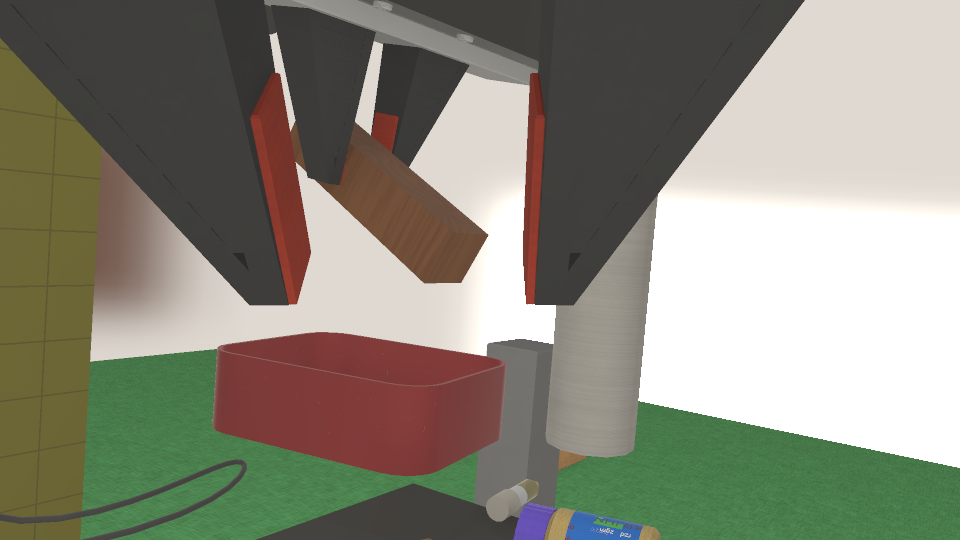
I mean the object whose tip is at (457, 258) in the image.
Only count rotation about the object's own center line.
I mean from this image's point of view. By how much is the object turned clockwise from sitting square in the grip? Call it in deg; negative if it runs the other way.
1
